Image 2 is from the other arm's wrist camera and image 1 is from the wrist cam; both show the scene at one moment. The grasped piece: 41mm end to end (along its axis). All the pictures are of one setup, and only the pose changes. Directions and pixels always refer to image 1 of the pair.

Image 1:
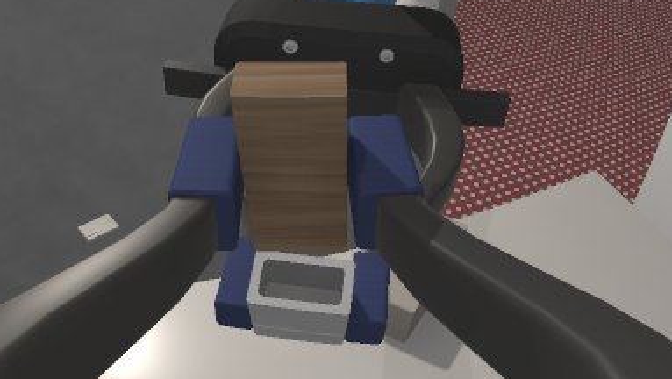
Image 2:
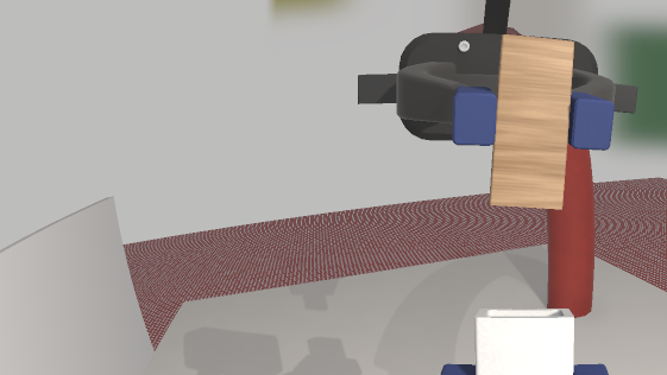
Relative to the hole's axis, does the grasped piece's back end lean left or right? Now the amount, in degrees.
2.8 deg left
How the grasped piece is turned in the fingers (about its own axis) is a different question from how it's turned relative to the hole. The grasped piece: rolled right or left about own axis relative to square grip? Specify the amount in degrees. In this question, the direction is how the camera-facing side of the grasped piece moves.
3.2 deg left
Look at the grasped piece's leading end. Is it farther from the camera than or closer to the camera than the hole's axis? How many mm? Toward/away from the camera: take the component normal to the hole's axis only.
0 mm
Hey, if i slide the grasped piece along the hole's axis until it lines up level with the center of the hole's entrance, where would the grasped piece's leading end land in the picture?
[301, 281]

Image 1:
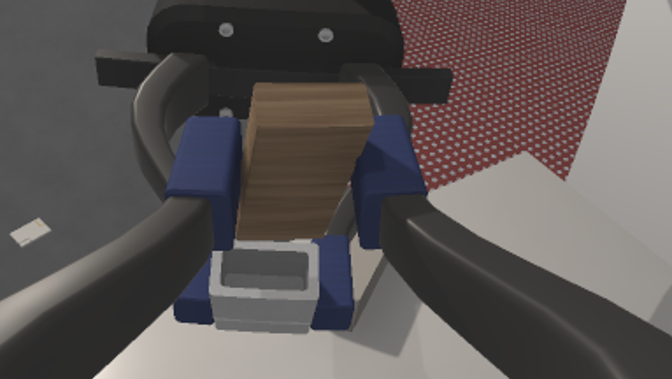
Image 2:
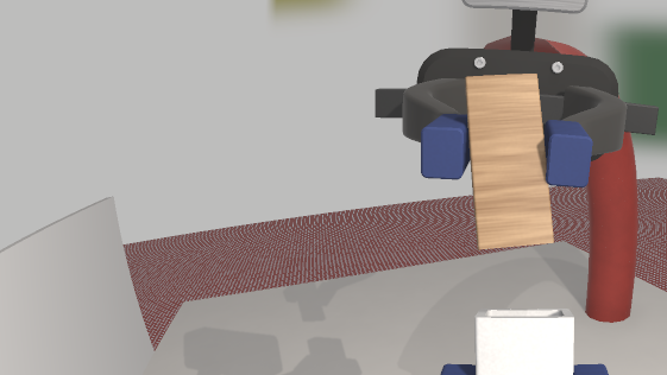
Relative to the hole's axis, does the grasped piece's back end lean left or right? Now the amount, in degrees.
5.2 deg right
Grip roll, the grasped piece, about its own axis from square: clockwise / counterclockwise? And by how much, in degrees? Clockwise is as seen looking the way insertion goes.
5.9 deg counterclockwise
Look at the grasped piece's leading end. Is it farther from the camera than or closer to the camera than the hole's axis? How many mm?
4 mm farther
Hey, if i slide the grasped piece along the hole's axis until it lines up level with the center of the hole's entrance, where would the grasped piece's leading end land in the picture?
[276, 253]

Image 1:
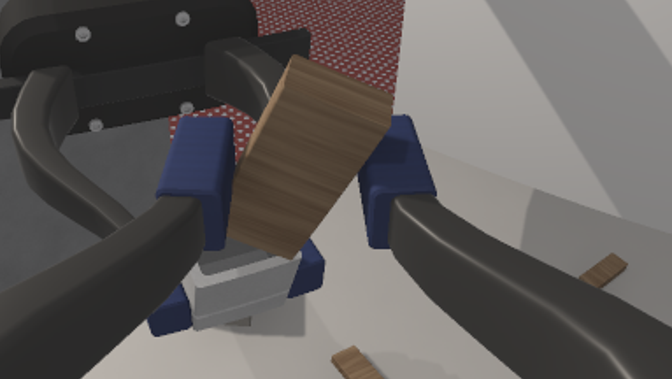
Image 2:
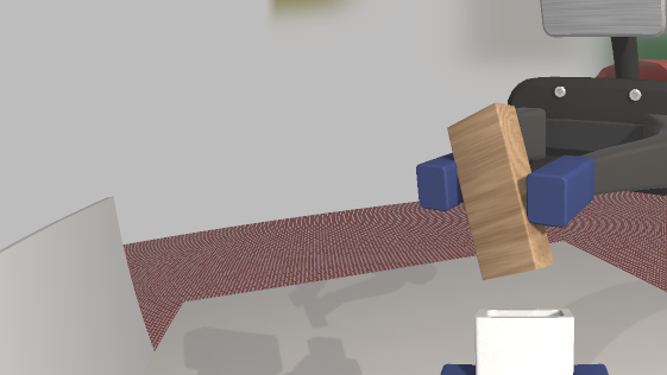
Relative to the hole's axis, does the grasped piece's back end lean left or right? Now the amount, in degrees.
12.2 deg right
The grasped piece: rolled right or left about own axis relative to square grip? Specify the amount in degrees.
11.1 deg left
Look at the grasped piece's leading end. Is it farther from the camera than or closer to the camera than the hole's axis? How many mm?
1 mm closer
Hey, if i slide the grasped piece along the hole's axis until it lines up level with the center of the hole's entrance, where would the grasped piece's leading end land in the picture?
[250, 251]

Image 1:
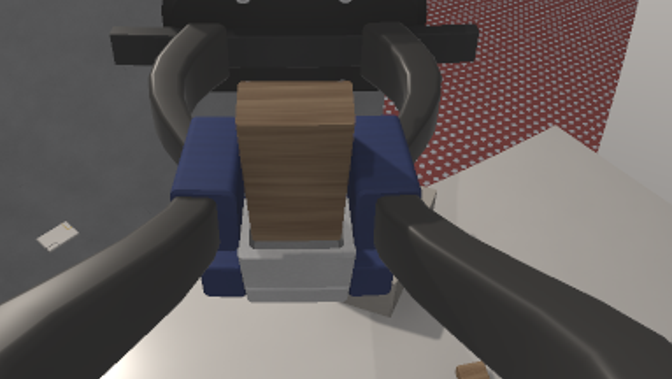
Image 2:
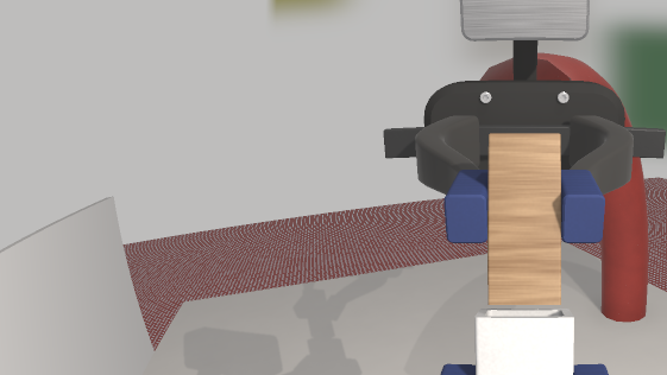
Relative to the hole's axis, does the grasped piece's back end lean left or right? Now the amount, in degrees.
0.0 deg
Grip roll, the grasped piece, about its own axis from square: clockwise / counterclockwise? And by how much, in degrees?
0.0 deg
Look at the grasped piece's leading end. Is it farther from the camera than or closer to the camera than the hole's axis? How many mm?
0 mm
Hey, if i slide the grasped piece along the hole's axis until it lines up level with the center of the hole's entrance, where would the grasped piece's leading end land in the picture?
[296, 228]
